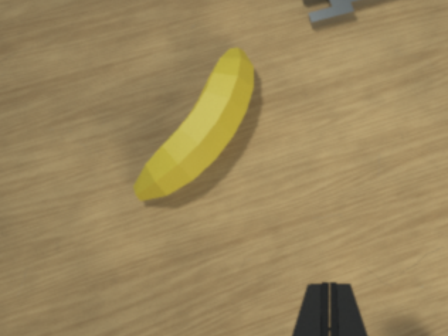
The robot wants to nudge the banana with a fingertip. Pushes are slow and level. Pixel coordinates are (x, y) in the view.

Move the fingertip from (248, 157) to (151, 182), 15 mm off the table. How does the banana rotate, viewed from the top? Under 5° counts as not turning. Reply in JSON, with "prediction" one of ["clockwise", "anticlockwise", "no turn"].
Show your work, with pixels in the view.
In the view, it goes mostly left.
The center of mass is at (206, 122).
The push's line passes below the center of mass.
Pushing left, below the center of mass, turns it clockwise.
Answer: {"prediction": "clockwise"}
